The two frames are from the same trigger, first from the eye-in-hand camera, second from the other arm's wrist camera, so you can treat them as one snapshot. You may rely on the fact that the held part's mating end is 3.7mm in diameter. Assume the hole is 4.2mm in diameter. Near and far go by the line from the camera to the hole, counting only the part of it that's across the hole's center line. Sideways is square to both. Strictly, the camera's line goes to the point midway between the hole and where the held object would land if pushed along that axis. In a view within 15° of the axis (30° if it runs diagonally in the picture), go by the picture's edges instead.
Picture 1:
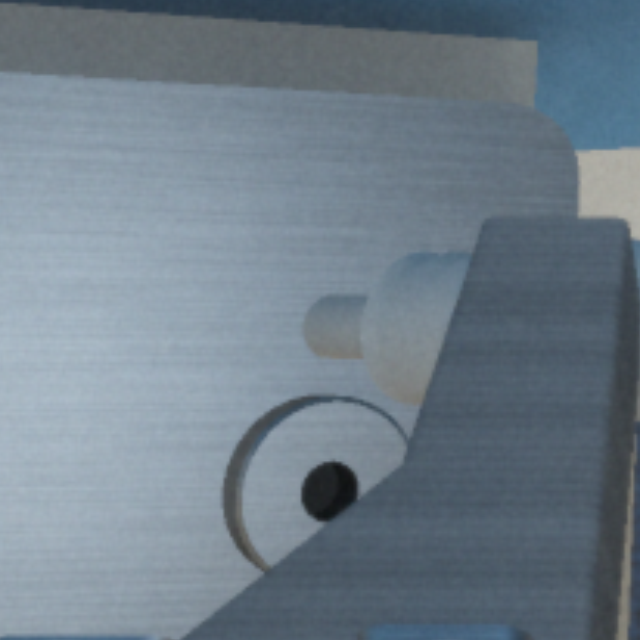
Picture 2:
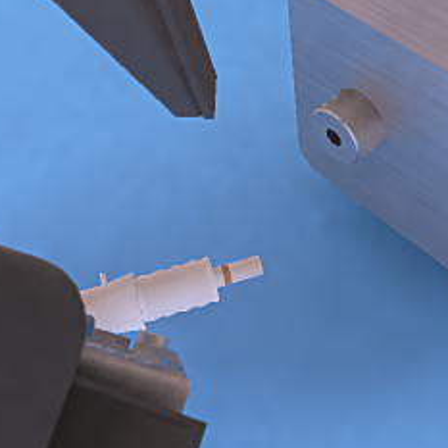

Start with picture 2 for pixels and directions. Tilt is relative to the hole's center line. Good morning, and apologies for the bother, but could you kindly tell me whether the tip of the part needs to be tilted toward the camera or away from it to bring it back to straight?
Away
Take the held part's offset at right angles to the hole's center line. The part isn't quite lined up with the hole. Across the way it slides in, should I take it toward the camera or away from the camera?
toward
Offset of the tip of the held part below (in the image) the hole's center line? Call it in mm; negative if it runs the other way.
10.0
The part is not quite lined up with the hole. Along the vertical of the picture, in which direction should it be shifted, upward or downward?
Upward
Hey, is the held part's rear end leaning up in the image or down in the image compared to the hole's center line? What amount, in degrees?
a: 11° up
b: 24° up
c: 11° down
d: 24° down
b
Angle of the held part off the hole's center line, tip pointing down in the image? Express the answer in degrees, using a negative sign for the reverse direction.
24
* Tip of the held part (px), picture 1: (327, 326)
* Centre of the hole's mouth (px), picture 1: (330, 491)
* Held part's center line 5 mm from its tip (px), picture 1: (377, 327)
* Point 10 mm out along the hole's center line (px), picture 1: (354, 498)
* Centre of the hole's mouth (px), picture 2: (333, 137)
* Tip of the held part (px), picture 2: (260, 264)
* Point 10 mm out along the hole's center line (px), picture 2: (298, 166)
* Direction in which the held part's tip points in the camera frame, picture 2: [0.94, -0.24, 0.24]
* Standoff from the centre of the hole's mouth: 26.0 mm
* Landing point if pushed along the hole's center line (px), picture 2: (353, 185)
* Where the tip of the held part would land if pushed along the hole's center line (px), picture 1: (269, 335)
